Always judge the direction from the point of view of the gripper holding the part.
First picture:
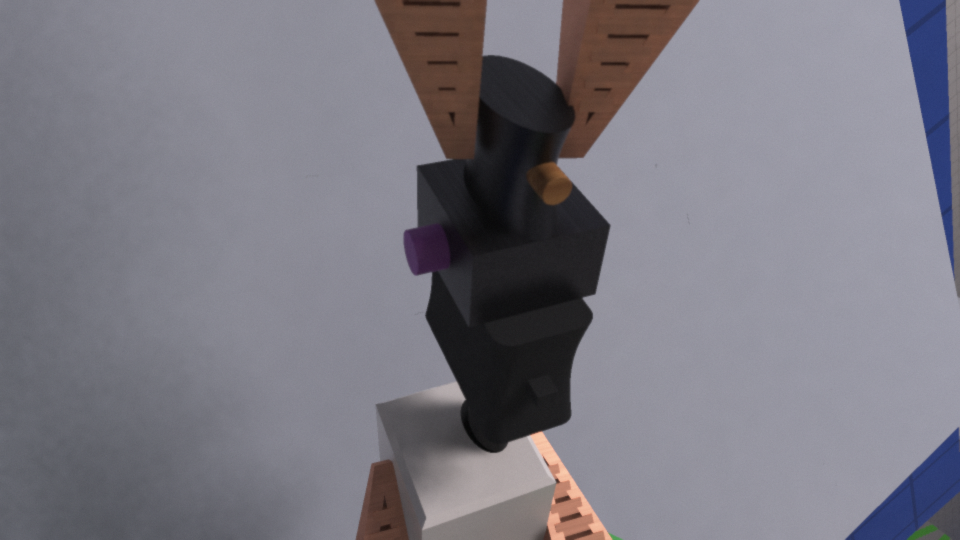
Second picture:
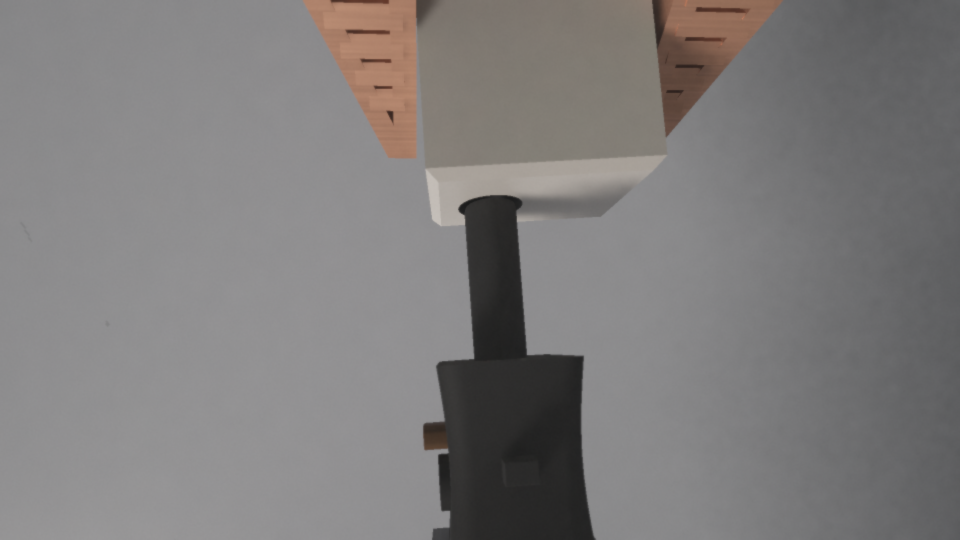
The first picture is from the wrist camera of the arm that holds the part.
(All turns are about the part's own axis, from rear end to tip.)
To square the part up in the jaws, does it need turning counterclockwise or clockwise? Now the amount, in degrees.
clockwise, 17.2°
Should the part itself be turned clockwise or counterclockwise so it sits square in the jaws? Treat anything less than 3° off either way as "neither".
clockwise
